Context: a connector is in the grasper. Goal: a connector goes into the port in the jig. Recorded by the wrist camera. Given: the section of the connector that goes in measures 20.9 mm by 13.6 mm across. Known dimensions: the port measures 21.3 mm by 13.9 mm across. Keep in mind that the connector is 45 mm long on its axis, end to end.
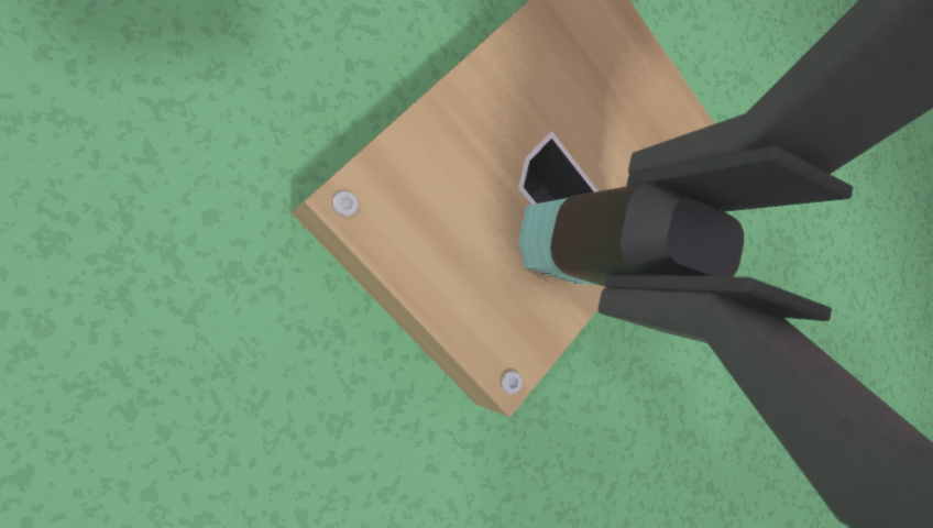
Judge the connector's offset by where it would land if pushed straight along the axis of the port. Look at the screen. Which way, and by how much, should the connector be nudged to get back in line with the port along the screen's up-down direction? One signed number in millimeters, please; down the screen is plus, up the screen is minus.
-12.4 mm
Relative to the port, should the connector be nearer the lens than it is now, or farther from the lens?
Farther
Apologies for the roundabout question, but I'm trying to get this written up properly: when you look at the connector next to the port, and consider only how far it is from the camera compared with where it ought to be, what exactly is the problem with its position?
It's too close to the camera
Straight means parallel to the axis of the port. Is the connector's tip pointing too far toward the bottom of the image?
No
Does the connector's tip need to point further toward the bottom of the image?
Yes
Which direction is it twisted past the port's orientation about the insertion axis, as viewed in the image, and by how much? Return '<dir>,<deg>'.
counterclockwise,31.1
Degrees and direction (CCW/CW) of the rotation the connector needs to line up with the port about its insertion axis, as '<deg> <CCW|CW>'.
31.1 CW
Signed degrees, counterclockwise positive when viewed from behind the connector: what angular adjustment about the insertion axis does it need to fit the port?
-31.1
